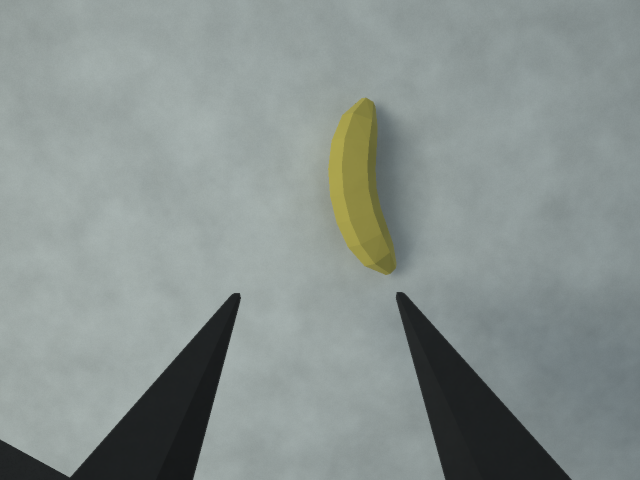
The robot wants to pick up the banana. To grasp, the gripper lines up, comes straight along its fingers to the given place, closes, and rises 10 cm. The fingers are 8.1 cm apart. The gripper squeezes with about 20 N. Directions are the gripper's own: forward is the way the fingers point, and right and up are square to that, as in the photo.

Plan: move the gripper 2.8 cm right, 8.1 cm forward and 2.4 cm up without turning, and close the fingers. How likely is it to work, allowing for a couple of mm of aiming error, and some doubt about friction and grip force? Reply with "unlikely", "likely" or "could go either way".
likely

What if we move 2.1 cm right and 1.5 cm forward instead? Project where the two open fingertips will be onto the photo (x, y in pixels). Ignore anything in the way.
(284, 276) and (426, 275)

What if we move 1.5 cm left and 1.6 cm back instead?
(199, 319) and (372, 318)
